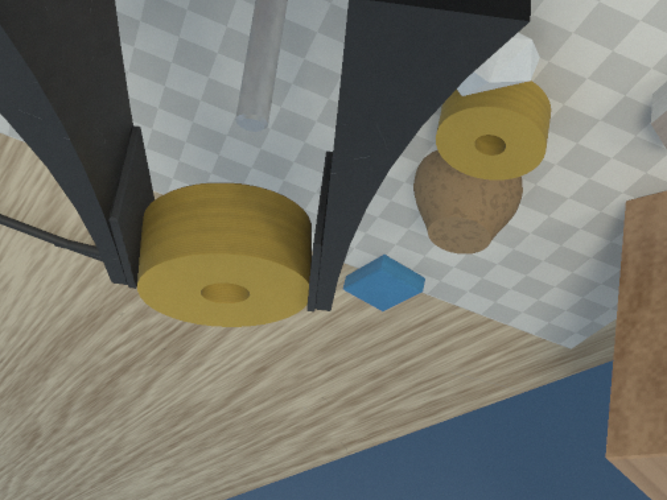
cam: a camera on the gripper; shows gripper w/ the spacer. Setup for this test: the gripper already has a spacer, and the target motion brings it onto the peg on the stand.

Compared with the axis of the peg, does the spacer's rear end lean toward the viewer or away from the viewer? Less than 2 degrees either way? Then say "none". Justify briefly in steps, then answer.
If it were straight, the spacer would be seen about 69° from end-on
It's seen about 61° from end-on
Its rear end leans 69 - 61 = 8° toward the viewer, so its leading end points away from the viewer
=> toward
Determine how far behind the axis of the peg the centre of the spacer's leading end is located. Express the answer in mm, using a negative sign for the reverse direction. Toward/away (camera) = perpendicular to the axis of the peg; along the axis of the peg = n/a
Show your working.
Leading end at [227, 225], peg at [251, 125]
Gap along the axis ≈ 24.8 mm
Pushed straight on, it lands at [249, 95]
Its miss has a component of 28.4 px toward the viewer
Scale that way ≈ 2.65 px/mm
Offset = 28.4 / 2.65 = 10.7 mm
=> -10.7
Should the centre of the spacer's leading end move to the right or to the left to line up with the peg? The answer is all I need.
right
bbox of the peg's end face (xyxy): [238, 118, 264, 131]
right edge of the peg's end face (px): [264, 127]
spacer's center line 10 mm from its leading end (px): [225, 279]
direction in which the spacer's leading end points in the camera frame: [-0.01, -0.92, 0.40]
